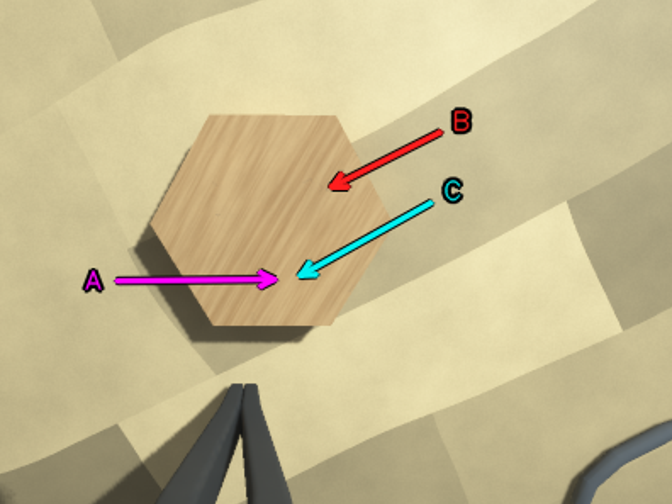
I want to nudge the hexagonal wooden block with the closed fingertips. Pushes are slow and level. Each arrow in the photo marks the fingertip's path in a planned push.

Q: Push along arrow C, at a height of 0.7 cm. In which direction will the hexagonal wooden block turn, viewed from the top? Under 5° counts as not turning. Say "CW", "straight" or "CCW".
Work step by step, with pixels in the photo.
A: The push goes from (430, 202) to (300, 275).
In the photo, it goes mostly left.
The center of mass is at (272, 222).
The push's line passes below the center of mass.
Pushing left, below the center of mass, turns it clockwise.
Answer: CW
